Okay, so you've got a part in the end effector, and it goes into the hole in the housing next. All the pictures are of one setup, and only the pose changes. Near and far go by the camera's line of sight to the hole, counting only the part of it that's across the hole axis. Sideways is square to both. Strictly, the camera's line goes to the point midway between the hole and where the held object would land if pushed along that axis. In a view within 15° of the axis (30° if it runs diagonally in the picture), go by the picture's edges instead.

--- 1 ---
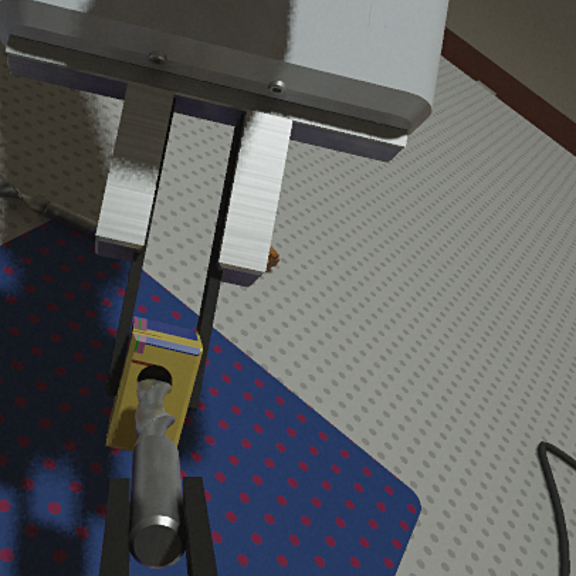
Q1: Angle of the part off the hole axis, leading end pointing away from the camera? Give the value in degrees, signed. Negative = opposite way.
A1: 0
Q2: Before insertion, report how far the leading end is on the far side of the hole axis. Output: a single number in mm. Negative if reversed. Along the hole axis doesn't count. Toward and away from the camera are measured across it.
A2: 0.0
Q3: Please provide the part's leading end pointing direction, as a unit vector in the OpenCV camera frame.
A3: [-0.02, -0.27, 0.96]

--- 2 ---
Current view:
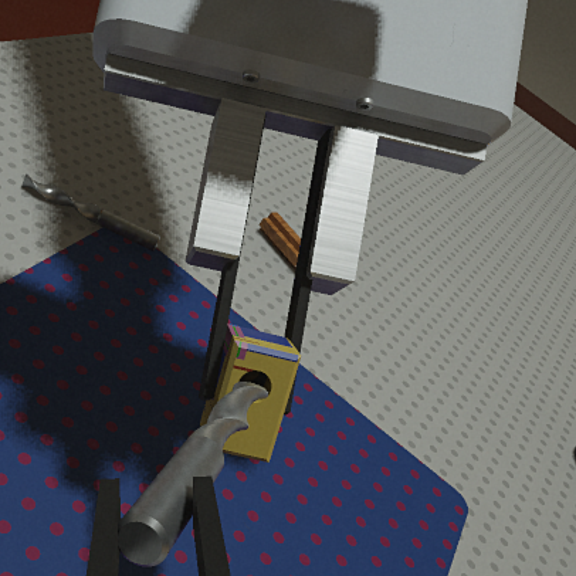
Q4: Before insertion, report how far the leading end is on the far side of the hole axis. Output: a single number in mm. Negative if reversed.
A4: -4.9
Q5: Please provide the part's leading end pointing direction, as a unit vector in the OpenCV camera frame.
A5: [0.32, -0.26, 0.91]

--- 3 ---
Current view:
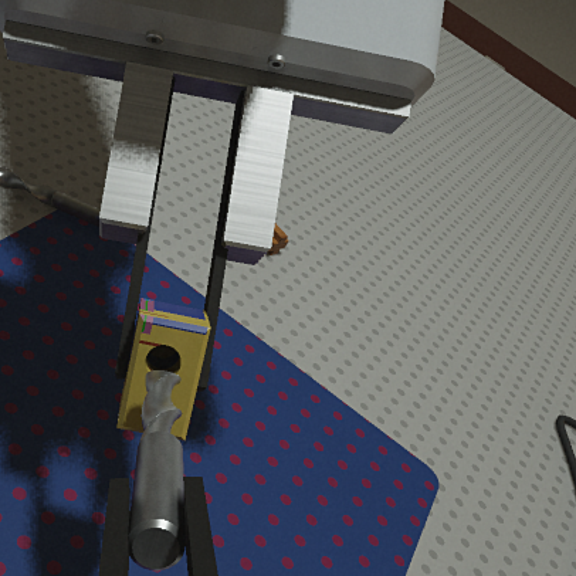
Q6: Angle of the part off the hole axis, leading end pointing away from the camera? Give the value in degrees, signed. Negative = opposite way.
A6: -2
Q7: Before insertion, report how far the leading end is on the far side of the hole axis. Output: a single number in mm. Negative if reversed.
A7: 2.4
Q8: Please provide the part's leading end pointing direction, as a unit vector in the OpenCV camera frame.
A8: [0.01, -0.30, 0.95]

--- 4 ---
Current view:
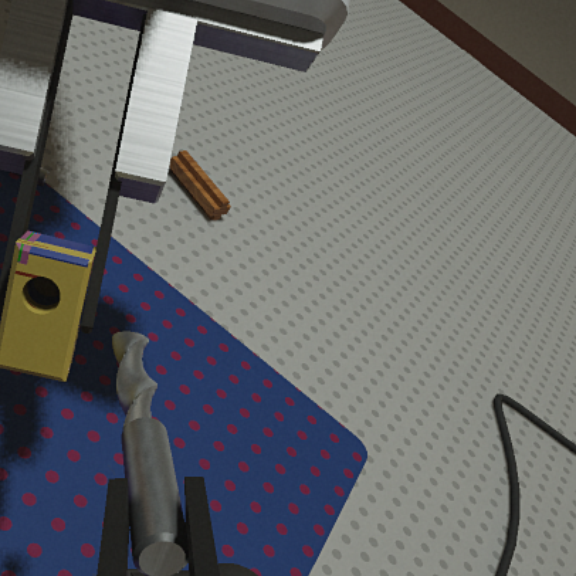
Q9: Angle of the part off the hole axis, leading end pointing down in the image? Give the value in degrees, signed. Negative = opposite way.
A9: -10
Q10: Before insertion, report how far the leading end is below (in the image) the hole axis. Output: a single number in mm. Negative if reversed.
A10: 10.9
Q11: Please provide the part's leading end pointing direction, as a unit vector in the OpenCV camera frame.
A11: [-0.11, -0.45, 0.89]

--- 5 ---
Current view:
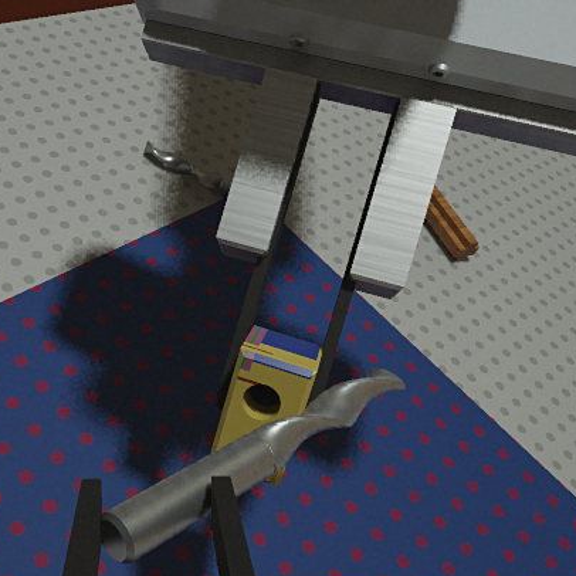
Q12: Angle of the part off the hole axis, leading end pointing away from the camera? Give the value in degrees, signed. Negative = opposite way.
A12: -11
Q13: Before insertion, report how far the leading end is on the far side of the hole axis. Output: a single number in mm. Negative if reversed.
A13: -13.1
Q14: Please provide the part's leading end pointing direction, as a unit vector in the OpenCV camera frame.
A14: [0.73, -0.31, 0.61]

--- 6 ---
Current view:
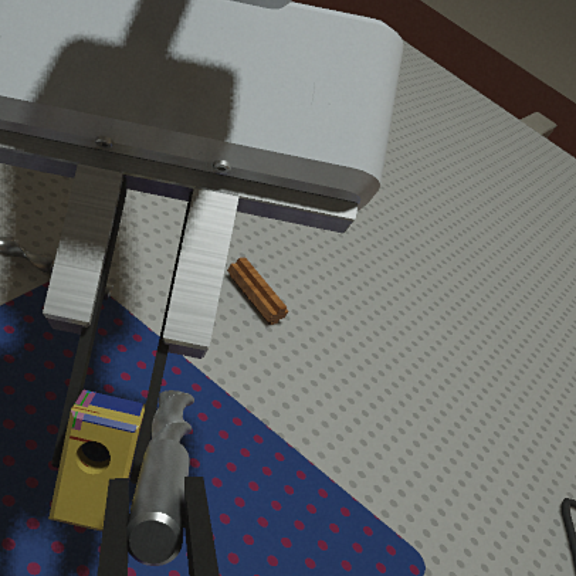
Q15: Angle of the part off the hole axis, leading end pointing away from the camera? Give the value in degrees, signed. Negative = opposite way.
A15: 0
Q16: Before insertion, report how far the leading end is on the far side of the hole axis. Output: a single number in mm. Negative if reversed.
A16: -23.1
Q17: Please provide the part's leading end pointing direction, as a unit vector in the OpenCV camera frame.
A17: [0.06, -0.22, 0.97]

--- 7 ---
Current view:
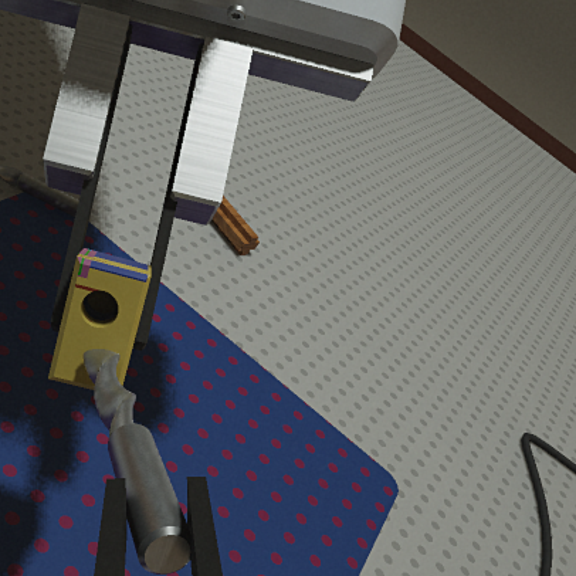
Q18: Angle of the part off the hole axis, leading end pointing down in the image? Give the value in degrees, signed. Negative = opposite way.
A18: -9
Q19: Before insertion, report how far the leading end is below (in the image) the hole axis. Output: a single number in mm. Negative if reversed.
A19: 11.5
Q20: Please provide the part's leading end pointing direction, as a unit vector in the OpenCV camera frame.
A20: [-0.21, -0.39, 0.90]

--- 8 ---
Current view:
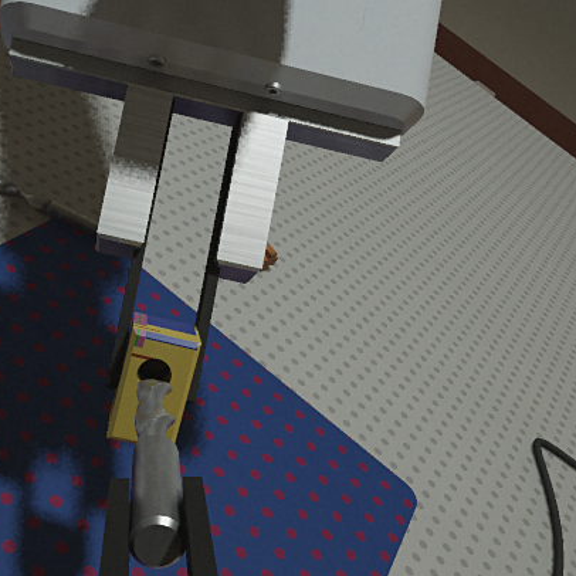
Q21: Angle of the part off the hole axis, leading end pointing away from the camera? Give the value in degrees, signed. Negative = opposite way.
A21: 0
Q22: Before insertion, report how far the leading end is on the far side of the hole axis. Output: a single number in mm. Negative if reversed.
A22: 0.0
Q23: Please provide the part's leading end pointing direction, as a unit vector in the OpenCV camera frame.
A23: [-0.02, -0.27, 0.96]
